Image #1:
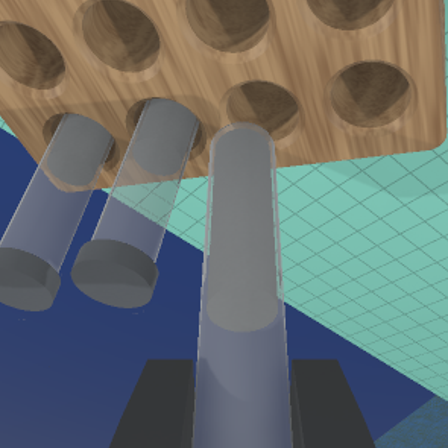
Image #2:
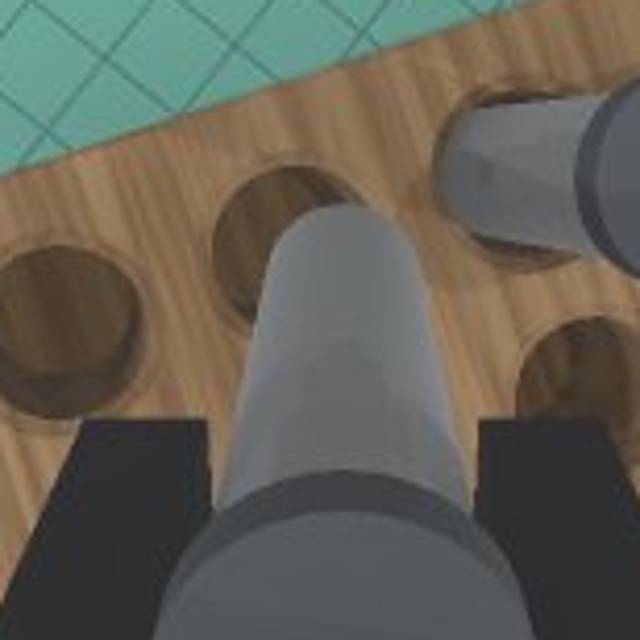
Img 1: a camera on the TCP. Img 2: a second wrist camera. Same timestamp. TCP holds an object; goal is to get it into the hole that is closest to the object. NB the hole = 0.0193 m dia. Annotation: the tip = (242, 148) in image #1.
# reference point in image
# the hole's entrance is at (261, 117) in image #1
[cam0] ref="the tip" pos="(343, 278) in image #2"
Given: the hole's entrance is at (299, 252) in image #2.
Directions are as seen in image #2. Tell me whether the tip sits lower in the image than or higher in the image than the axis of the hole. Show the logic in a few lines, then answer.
Tip at (343, 278), hole at (299, 252)
Gap along the axis ≈ 14.0 mm
Pushed straight in, it lands at (321, 269)
Its miss has a component of 17.1 px down in the image
Scale that way ≈ 8.98 px/mm
Offset = 17.1 / 8.98 = 1.9 mm
Final answer: lower
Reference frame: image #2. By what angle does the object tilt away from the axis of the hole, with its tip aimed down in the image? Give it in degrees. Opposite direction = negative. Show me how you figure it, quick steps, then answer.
Tip at (343, 278)
50 mm back along its center line: (343, 424)
If it were straight, that would be at (461, 327)
The difference has a component of 96.5 px down in the image
At about 13.63 px/mm, that's 96.5 / 13.63 = 7.1 mm
Its rear end leans asin(7.1 / 50) = 8° that way, so its tip points up in the image
Final answer: -8
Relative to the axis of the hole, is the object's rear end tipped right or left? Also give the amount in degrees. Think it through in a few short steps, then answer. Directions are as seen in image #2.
Tip at (343, 278)
50 mm back along its center line: (343, 424)
If it were straight, that would be at (461, 327)
The difference has a component of 114.2 px left
At about 13.42 px/mm, that's 114.2 / 13.42 = 8.5 mm
Its rear end leans asin(8.5 / 50) = 10° that way, so its tip points right
Final answer: 10° left
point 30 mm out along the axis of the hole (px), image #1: (241, 203)
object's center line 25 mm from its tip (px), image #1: (242, 216)
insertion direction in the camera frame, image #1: [0.17, -0.82, 0.54]
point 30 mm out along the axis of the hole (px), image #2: (346, 270)
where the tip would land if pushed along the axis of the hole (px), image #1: (251, 110)
